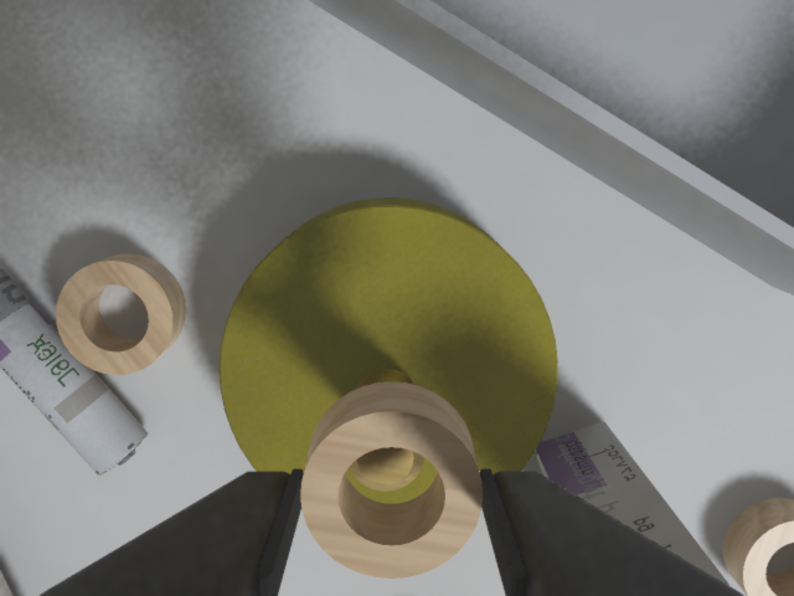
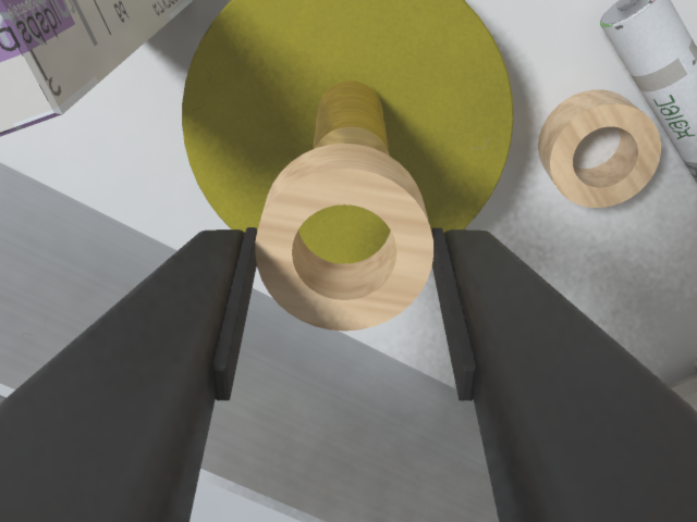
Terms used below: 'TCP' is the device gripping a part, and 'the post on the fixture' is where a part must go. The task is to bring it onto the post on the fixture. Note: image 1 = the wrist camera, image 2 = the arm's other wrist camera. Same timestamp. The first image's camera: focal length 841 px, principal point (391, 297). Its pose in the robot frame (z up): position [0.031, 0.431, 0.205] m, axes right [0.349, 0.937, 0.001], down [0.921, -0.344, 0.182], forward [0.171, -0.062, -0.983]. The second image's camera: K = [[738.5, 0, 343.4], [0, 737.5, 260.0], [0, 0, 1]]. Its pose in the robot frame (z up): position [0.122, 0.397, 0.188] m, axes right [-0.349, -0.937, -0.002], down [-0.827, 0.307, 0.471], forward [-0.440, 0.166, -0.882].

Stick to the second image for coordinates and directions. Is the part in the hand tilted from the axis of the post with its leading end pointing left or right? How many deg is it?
Right, 0.1 degrees
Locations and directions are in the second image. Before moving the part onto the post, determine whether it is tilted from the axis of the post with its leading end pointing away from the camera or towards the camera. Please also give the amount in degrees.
Away, 3.1 degrees
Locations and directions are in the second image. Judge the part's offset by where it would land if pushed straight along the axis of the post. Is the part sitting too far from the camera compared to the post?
Yes
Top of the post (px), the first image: (385, 458)
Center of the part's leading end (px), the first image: (391, 459)
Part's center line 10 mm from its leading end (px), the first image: (391, 488)
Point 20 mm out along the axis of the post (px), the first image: (384, 509)
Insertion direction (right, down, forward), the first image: [0.00, -0.18, 0.98]
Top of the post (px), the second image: (350, 169)
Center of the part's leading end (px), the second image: (344, 221)
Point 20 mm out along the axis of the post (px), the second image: (351, 218)
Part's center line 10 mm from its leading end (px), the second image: (344, 246)
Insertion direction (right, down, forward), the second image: [0.00, -0.47, 0.88]
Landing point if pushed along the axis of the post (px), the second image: (344, 192)
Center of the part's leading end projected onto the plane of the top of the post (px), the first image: (391, 433)
